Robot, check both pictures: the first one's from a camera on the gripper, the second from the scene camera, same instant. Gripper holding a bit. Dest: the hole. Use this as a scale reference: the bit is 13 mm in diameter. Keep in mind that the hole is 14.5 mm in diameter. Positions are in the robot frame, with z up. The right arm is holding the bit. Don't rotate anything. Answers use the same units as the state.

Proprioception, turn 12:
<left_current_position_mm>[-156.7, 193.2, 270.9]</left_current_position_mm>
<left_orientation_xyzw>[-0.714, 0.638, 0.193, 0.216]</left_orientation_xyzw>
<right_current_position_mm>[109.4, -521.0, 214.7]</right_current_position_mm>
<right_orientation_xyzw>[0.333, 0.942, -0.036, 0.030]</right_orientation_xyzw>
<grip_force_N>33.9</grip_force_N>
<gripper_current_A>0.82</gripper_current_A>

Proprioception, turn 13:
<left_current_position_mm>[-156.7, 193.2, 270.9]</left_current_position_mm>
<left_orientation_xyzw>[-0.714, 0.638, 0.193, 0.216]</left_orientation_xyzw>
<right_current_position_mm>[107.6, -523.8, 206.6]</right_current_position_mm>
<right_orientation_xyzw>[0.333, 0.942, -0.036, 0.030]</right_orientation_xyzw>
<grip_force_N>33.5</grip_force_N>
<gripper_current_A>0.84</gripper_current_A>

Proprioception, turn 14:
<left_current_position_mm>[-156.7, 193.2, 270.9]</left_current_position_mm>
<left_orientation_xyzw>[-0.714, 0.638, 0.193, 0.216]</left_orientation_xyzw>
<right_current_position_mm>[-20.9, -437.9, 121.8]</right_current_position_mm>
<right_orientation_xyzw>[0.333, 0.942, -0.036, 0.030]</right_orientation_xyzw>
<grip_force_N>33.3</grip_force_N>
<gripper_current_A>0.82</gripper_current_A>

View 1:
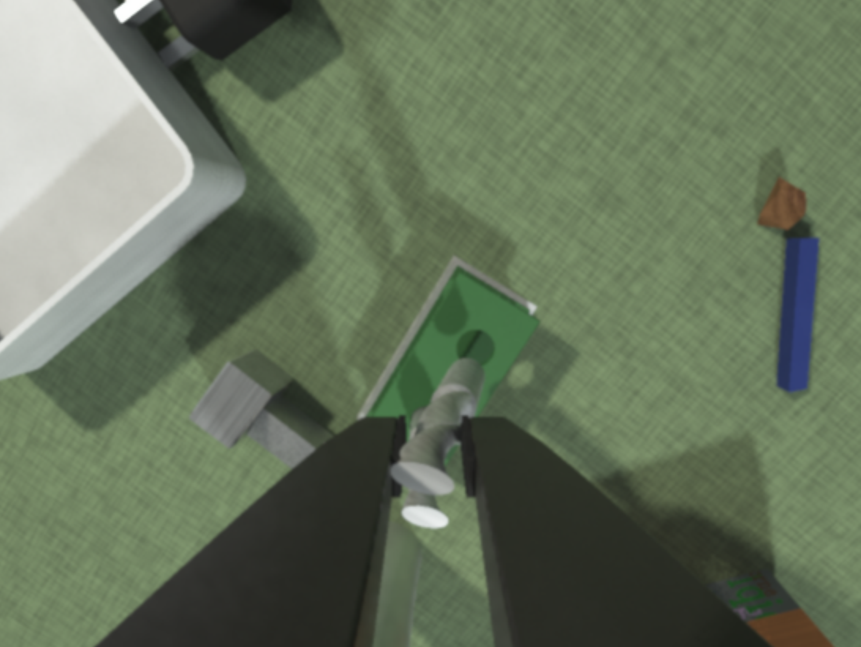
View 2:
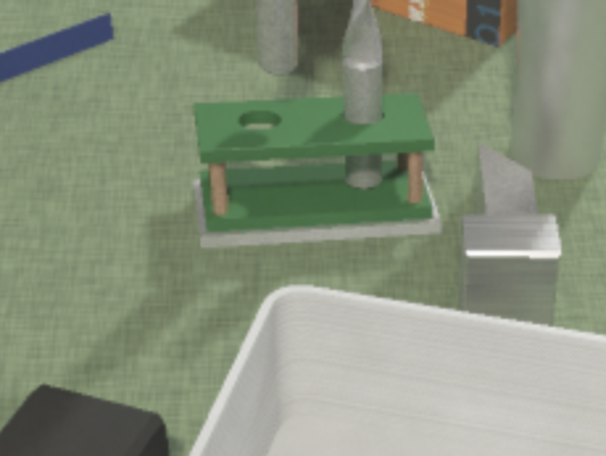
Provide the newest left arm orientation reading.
[-0.714, 0.638, 0.193, 0.216]
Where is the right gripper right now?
[-20.9, -437.9, 121.8]
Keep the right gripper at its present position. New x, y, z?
[-20.9, -437.9, 121.8]
